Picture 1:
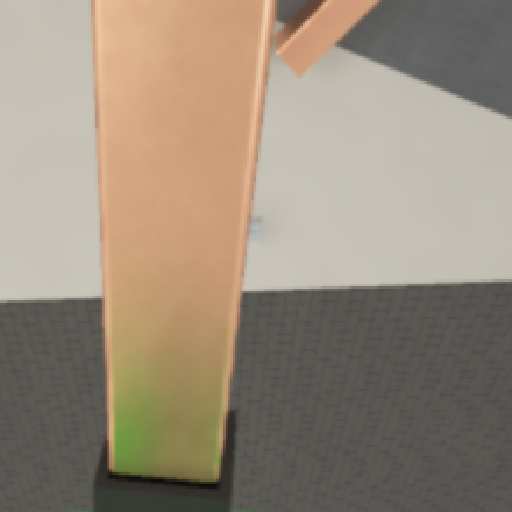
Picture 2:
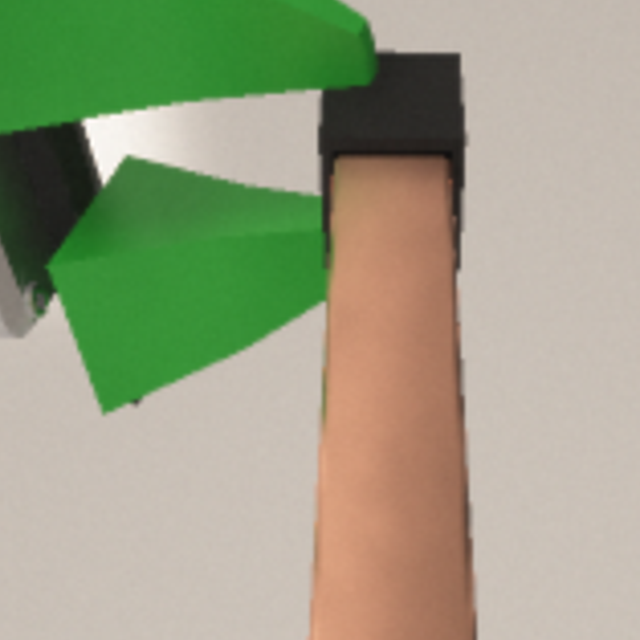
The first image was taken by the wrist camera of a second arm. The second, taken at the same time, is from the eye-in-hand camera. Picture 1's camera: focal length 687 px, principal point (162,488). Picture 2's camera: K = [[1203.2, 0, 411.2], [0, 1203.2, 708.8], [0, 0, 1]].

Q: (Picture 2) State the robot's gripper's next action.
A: It's lined up and straight, so guide it straight in.
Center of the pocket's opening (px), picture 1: (169,446)
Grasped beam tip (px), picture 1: (169,440)
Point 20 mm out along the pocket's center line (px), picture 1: (174,327)
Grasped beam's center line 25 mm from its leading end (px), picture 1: (176,281)
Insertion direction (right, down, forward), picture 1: [-0.03, 0.69, 0.72]
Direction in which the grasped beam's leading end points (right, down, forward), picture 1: [-0.03, 0.69, 0.72]
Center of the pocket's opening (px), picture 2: (392,206)
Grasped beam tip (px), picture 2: (392,211)
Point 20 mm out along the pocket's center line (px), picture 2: (392,296)
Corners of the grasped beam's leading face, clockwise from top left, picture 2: (333,156), (450,157), (446,262), (337,262)
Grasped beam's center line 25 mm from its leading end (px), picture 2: (392,326)
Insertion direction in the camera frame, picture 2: [-0.01, -0.80, 0.60]
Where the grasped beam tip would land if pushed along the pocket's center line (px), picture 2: (392,206)
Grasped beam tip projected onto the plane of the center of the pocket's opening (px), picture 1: (169,446)

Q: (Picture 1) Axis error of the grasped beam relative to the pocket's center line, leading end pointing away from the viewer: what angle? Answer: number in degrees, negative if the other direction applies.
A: 0
